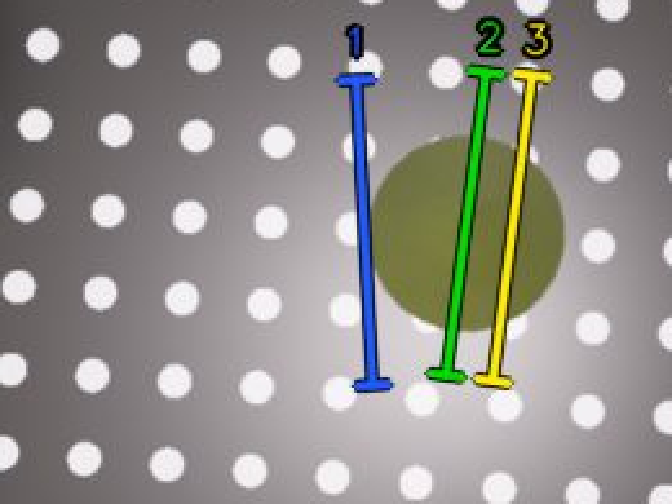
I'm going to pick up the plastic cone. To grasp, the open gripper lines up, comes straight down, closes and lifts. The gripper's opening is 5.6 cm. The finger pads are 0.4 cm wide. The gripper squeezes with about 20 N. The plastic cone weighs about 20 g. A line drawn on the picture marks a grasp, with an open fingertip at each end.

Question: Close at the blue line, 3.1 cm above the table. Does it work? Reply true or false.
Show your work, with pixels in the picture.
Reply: Open fingertips: (356, 79) and (372, 385)
Way in: clear.
Between the pads: nothing. They close 0.8 cm to the side of it.
Answer: false
